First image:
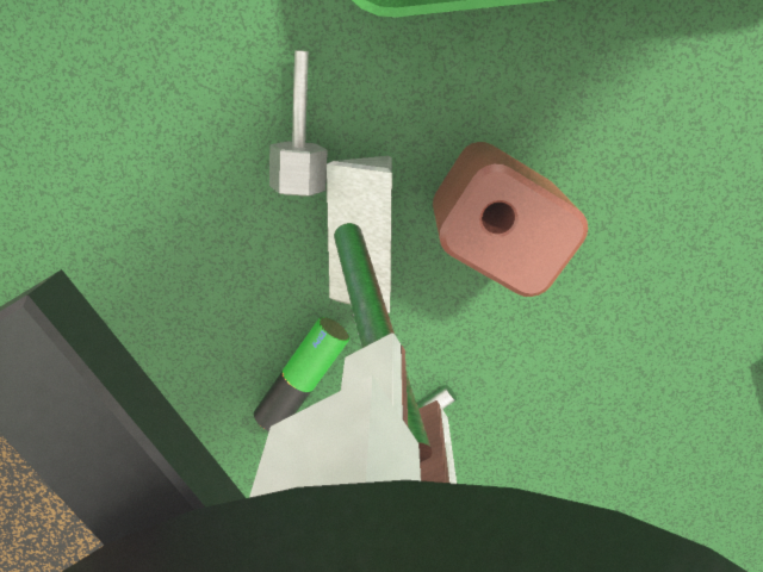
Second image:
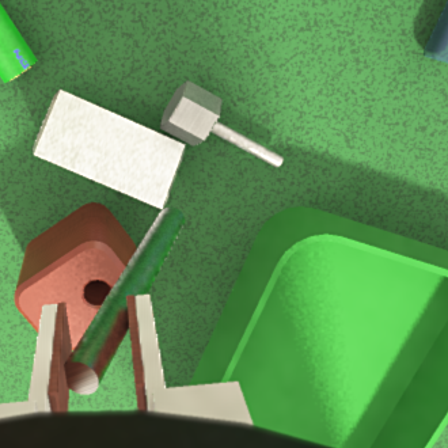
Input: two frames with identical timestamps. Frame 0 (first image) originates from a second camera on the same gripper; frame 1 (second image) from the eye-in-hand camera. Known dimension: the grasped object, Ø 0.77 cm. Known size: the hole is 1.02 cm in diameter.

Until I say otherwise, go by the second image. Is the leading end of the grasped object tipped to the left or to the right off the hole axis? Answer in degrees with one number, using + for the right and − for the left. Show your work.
Leading end at (171, 219)
50 mm back along its center line: (116, 313)
If it were straight, that would be at (198, 304)
The difference has a component of 81.4 px to the left
At about 4.66 px/mm, that's 81.4 / 4.66 = 17.5 mm
Its tail end leans asin(17.5 / 50) = 20° that way, so its leading end points to the right
So: 20
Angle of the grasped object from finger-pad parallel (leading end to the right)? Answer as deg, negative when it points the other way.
20
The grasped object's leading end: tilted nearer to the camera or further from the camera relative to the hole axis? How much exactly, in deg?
nearer, 2°
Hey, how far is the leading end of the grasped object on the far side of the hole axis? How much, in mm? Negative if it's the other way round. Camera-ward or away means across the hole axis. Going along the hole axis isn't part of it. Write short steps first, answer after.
The second image: leading end at (171, 219), hole at (97, 294)
The first image: leading end at (348, 235), hole at (498, 218)
Let g be the gap along the axis, d the offset away from the second image's camera, and s the offset to the right in the second image
s ≈ 26.0 mm
In the second image it looks -21.0 mm out along the axis: 0.47 g + 0.88 d - 0.11 s = -21.0
In the first image it looks -36.6 mm across the axis (right is positive): 1.0 d - 0.03 s = -36.6
Solving: g = 28.5 mm, d = -35.8 mm
So: -35.8
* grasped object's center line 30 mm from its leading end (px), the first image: (368, 306)
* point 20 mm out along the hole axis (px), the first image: (509, 238)
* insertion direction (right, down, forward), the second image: [0.01, -0.37, 0.93]
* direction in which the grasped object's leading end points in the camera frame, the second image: [0.35, -0.42, 0.84]
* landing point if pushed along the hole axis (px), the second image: (161, 187)
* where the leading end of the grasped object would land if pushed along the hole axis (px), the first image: (354, 206)
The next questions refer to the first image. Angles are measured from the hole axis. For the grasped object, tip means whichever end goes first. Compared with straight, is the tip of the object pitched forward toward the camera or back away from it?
The tip is pitched forward toward the camera.
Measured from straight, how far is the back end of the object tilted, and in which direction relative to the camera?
19°, away from the camera
